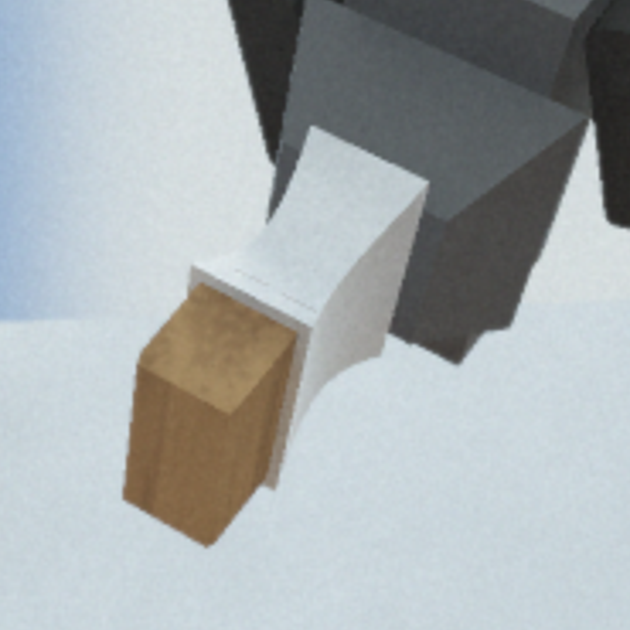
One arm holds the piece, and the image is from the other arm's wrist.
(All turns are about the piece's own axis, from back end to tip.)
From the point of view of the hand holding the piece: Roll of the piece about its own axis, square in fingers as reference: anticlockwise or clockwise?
Anticlockwise

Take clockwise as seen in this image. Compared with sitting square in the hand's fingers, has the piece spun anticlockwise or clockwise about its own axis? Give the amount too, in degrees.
22 degrees clockwise

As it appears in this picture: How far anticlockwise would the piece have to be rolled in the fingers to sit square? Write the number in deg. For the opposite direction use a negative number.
22

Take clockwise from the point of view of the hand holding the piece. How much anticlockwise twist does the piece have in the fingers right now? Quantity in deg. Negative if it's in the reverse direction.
22
